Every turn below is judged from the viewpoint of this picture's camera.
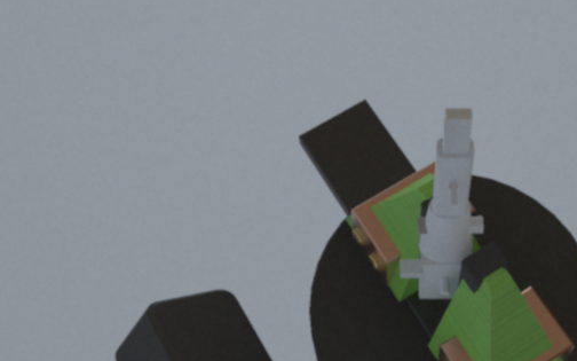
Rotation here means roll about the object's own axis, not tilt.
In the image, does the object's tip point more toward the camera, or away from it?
Toward
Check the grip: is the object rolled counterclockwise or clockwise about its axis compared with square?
Clockwise
